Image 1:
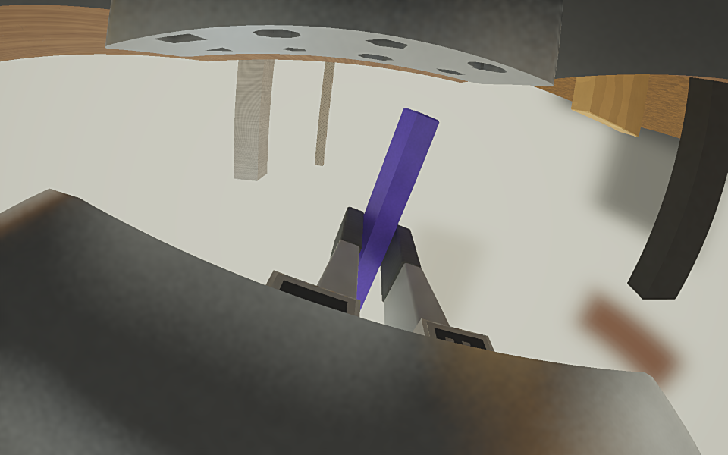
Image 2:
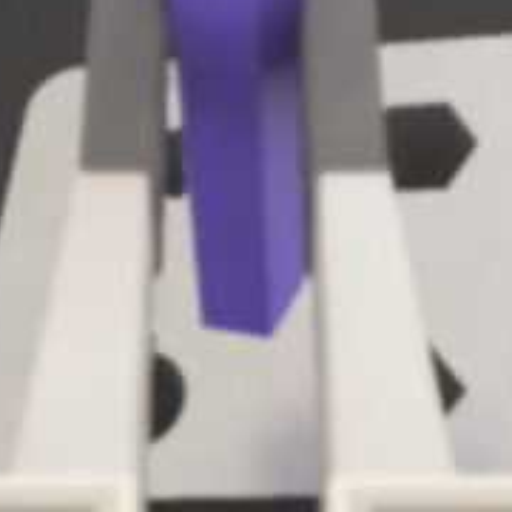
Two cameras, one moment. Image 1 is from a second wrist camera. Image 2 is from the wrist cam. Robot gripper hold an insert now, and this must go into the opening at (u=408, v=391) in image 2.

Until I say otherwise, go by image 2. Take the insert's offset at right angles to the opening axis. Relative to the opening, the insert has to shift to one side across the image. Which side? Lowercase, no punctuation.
right
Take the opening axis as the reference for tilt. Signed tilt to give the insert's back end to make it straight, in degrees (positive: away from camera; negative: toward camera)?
+5°
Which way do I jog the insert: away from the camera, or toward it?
toward
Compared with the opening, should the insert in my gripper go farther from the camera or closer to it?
It should go closer to the camera.
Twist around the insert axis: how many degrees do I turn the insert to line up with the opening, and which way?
12°, clockwise
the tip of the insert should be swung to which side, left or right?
right
